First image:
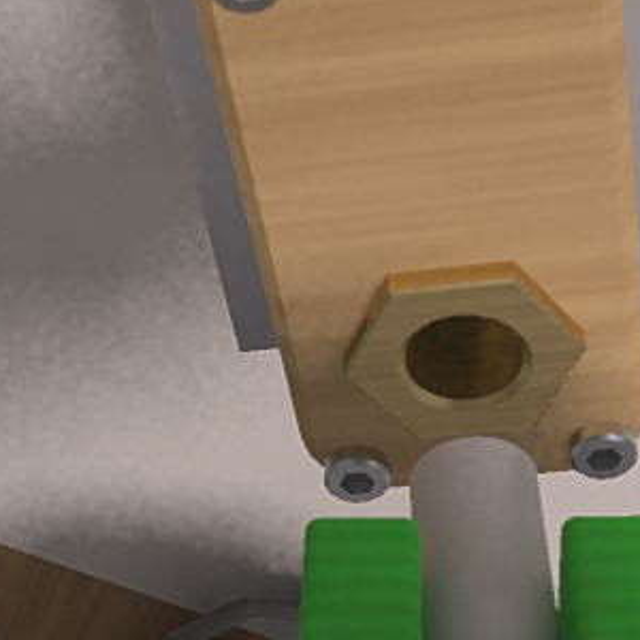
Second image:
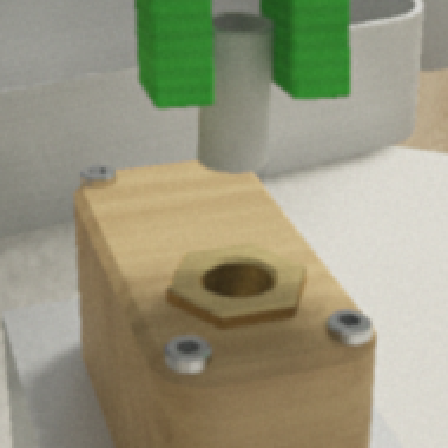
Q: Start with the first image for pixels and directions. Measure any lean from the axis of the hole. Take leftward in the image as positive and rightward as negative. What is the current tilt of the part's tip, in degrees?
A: 2°

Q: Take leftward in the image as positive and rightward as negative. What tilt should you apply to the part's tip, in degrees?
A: -2°

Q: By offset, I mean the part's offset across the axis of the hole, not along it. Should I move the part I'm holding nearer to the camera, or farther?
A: I should move it farther.
